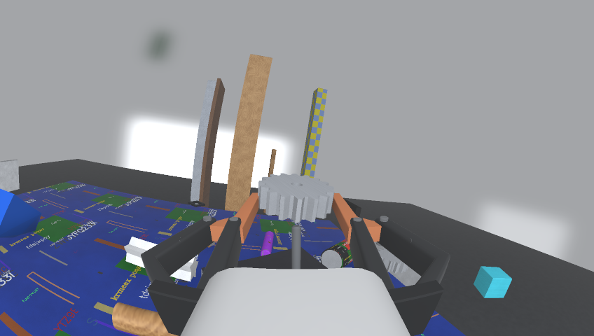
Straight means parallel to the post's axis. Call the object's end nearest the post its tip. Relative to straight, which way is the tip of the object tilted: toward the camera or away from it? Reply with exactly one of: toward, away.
away

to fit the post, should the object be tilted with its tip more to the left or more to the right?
right

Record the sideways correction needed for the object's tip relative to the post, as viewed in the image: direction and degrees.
Right, 6°

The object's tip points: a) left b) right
a

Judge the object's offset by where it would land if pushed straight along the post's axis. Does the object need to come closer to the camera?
Yes.

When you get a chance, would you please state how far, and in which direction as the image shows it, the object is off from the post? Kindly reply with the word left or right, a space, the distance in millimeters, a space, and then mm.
left 1.4 mm

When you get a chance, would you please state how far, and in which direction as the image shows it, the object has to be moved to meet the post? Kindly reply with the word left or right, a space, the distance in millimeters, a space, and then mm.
right 1.4 mm

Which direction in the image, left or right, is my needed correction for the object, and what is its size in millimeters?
Right, 1.4 mm
